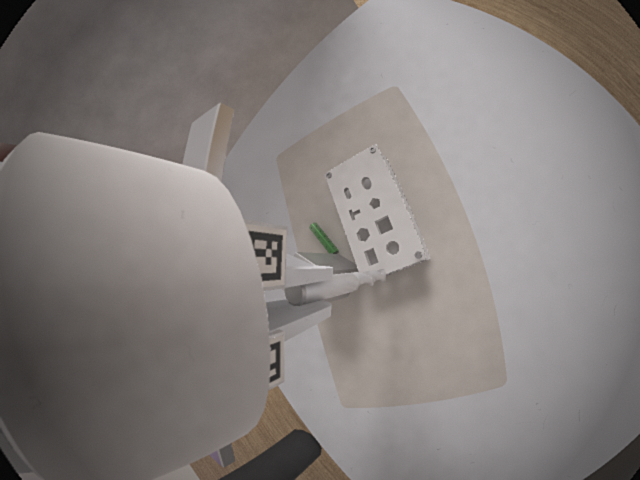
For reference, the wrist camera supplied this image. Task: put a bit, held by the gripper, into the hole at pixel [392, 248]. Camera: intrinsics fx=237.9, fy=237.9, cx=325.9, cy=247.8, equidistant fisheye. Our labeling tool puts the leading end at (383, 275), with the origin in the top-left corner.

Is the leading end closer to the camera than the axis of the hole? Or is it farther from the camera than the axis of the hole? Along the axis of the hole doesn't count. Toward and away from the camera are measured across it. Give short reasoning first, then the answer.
Leading end at (383, 275), hole at (392, 248)
Gap along the axis ≈ 11.2 mm
Pushed straight in, it lands at (386, 274)
Its miss has a component of 6.4 px farther from the camera
Scale that way ≈ 1.07 px/mm
Offset = 6.4 / 1.07 = 6.0 mm
So: Farther
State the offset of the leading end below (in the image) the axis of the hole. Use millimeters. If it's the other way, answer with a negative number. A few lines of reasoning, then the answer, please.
Leading end at (383, 275), hole at (392, 248)
Gap along the axis ≈ 11.2 mm
Pushed straight in, it lands at (386, 274)
Its miss has a component of 26.7 px down in the image
Scale that way ≈ 1.13 px/mm
Offset = 26.7 / 1.13 = 23.6 mm
So: +23.6
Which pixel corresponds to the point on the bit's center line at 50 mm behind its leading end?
(360, 280)
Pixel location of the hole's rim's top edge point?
(392, 241)
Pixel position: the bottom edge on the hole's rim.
(392, 254)
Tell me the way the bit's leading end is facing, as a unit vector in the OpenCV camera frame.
[0.52, 0.04, 0.86]
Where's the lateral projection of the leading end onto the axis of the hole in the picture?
(389, 247)
